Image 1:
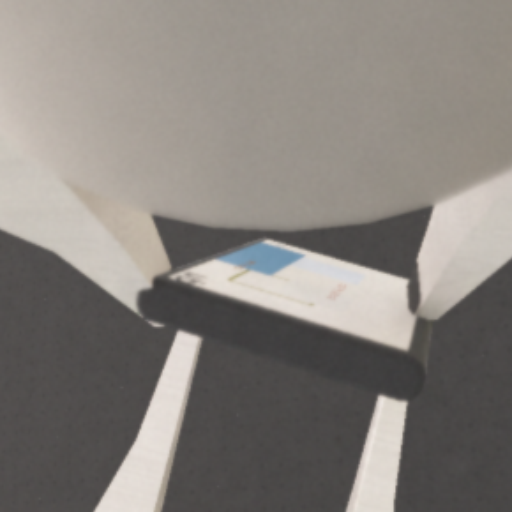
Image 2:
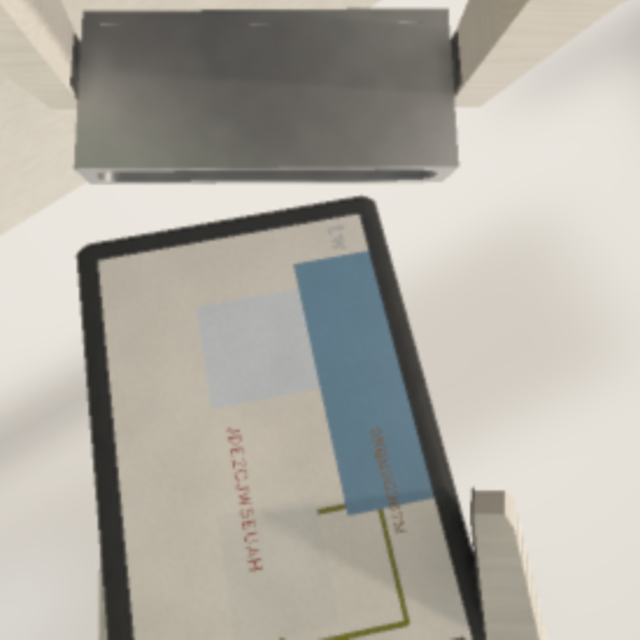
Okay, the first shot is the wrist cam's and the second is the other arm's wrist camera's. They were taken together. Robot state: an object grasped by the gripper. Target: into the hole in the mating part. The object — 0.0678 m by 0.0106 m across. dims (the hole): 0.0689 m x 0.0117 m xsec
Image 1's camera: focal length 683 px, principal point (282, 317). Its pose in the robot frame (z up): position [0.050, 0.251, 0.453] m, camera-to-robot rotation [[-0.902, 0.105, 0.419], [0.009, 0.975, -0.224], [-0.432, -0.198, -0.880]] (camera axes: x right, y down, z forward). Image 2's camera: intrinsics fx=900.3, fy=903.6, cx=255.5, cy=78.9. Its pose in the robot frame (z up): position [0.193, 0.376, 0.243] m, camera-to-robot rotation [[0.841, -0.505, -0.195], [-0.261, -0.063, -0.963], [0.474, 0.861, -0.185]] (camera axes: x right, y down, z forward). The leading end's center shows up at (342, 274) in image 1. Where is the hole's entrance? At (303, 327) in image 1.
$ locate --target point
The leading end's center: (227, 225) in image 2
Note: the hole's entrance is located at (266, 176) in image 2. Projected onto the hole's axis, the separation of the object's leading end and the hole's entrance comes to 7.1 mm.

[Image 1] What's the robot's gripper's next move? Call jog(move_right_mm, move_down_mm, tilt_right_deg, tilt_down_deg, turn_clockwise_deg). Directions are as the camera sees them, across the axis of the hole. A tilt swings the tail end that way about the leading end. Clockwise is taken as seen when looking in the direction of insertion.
jog(-14.0, 19.3, 14, -12, -2)
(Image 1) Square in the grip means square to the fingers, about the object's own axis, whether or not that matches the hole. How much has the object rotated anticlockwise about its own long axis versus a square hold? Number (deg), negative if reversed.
-16
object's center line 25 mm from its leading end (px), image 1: (331, 285)
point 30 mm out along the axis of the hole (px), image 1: (306, 328)
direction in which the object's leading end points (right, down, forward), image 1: [0.24, -0.20, 0.95]
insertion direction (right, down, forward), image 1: [-0.01, 0.01, 1.00]
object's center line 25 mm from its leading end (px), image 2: (247, 335)
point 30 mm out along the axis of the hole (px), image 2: (267, 329)
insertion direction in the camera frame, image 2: [0.00, -0.96, 0.29]
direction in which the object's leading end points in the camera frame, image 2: [-0.18, -0.83, 0.53]
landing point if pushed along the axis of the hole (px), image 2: (227, 194)
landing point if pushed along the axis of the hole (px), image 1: (341, 275)
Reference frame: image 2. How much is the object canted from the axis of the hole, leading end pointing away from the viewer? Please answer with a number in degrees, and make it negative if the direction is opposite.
+16
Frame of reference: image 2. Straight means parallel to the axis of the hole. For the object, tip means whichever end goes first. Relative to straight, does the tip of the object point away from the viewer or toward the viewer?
away
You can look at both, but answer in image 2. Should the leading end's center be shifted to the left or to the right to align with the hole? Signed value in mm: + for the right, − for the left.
+8.3
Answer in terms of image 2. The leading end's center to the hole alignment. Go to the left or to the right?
right
